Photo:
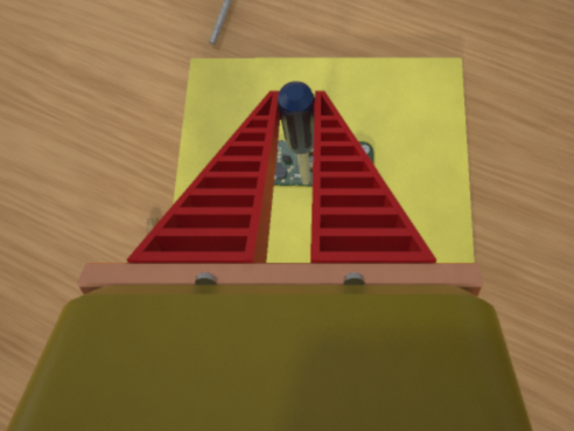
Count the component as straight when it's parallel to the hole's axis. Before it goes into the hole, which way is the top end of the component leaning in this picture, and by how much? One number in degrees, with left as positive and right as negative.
-4.1°

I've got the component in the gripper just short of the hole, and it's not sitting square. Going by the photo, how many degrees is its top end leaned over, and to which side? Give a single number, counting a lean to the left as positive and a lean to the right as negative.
-4.1°

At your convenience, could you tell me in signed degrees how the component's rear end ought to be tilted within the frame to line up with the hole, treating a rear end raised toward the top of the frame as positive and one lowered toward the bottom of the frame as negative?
-9.2°

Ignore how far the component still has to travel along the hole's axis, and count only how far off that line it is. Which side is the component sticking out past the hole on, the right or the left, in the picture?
left

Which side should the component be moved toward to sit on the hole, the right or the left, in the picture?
right

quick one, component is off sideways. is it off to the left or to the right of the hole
to the left

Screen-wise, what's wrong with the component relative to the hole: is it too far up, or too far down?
It's too far down on the screen.
